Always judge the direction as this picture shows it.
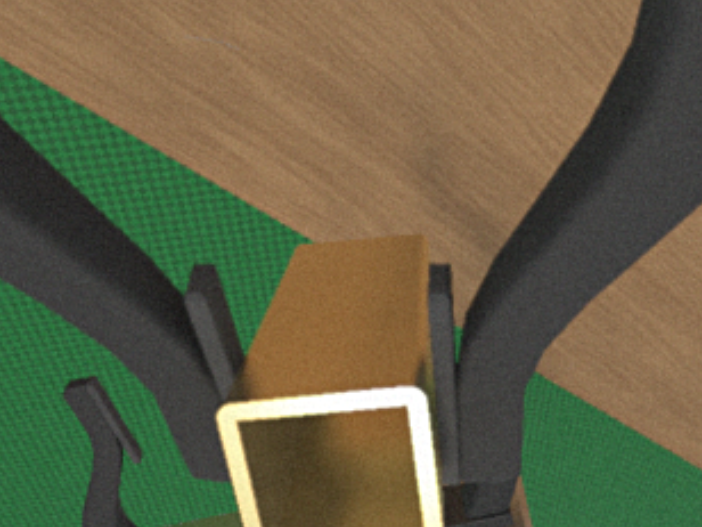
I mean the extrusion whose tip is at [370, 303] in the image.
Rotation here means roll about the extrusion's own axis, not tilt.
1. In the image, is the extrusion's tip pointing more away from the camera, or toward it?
Away

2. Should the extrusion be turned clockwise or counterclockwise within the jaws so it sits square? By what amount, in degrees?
4° clockwise
